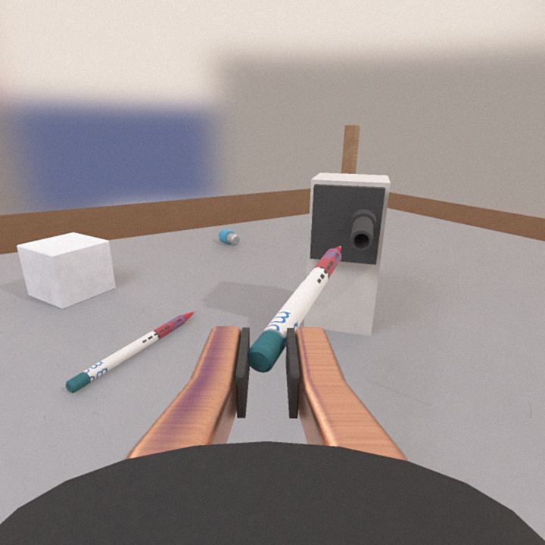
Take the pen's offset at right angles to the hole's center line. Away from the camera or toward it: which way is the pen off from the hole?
away

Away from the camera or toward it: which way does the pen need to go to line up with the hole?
toward

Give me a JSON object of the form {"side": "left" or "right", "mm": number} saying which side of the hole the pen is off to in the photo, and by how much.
{"side": "left", "mm": 10.5}

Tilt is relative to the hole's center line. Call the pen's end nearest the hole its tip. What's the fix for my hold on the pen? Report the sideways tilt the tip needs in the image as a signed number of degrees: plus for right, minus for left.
-6°

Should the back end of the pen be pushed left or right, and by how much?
Right, 6°

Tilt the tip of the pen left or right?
Left
